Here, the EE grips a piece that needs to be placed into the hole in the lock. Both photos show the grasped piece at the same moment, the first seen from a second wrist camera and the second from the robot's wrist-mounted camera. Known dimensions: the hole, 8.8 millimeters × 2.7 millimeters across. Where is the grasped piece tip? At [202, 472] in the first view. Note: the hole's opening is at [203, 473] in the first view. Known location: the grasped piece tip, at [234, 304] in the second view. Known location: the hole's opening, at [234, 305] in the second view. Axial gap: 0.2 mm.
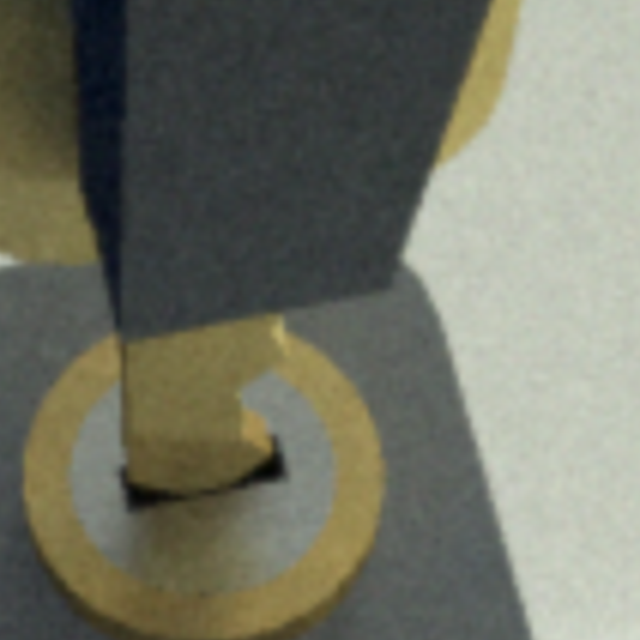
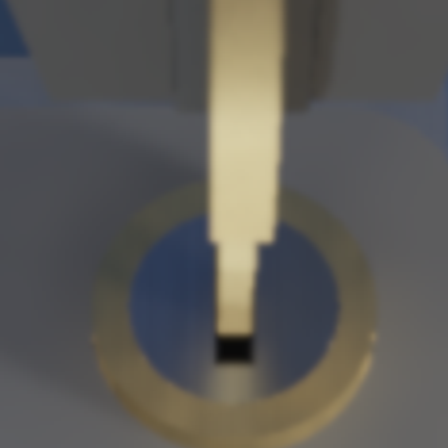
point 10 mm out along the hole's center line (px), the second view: [236, 239]
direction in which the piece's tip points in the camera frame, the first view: [0.02, 0.35, 0.94]
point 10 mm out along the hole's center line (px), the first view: [205, 390]
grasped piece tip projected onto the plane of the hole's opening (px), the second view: [234, 304]
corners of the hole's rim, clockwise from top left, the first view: [117, 467], [277, 435], [289, 479], [127, 512]
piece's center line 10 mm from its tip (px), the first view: [204, 388]
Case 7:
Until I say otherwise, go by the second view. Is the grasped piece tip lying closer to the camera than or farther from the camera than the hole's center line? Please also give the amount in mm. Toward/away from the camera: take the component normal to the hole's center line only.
0.1 mm farther
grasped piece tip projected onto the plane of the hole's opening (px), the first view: [202, 473]
